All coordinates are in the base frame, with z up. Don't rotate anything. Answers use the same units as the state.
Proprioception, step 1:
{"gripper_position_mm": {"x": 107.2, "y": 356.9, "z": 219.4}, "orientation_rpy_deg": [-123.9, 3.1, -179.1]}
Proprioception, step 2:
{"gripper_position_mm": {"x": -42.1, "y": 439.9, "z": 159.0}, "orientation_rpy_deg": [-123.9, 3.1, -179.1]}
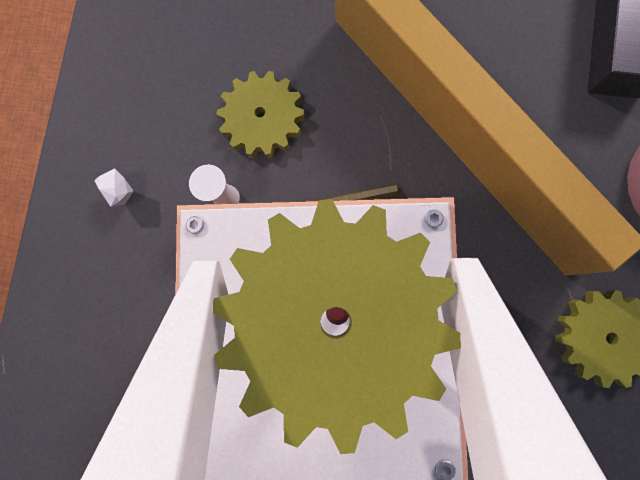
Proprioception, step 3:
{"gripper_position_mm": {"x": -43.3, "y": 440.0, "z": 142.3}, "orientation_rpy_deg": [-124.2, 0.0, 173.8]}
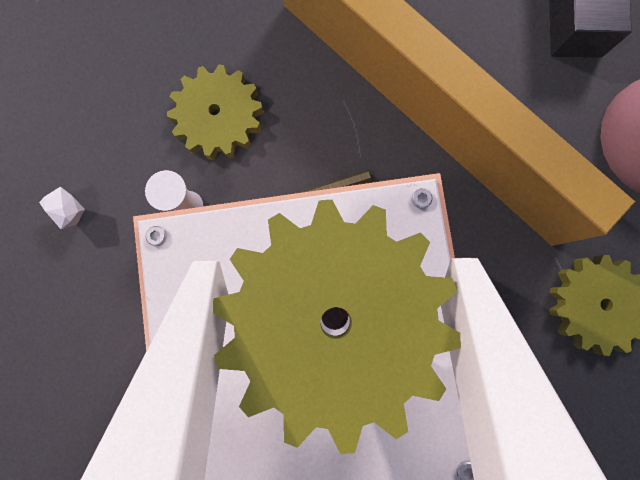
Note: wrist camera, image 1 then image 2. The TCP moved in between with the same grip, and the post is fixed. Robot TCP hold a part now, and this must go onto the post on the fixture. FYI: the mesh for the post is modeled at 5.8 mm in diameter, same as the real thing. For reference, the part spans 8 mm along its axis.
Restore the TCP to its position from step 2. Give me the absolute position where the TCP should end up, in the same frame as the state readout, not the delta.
{"x": -42.1, "y": 439.9, "z": 159.0}
